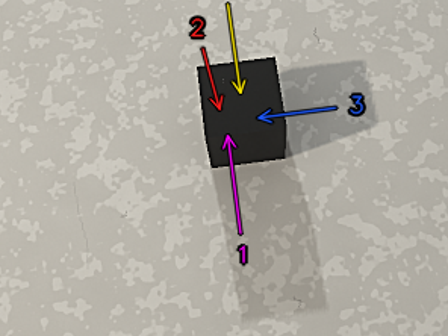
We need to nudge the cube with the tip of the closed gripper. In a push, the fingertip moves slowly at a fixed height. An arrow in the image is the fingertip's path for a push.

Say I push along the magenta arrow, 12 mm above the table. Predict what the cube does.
It slides, and turns clockwise by about 30° (seen from above).
